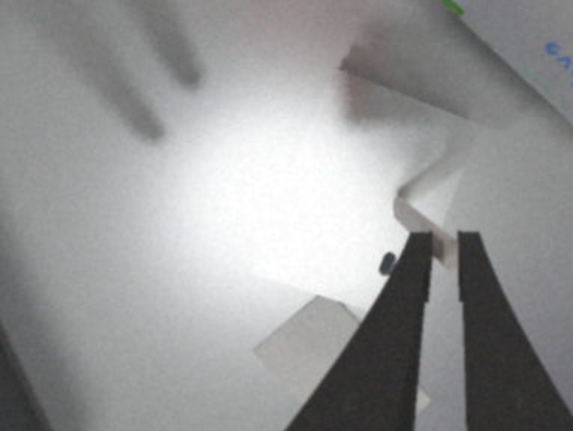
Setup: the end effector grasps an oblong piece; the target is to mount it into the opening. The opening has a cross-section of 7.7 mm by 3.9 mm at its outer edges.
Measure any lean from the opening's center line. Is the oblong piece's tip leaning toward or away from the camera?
It's leaning away from the camera.

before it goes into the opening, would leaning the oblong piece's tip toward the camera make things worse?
no

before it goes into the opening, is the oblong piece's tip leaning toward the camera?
no

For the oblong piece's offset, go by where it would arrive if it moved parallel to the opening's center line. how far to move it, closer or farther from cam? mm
farther, 18.8 mm

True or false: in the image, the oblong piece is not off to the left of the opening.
True

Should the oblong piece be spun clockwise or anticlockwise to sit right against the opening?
clockwise

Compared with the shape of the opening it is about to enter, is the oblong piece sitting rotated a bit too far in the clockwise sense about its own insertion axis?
No

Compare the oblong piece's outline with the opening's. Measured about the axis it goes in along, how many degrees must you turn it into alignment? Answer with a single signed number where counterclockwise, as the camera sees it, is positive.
-23 degrees

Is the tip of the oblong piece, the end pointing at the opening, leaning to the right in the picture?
No
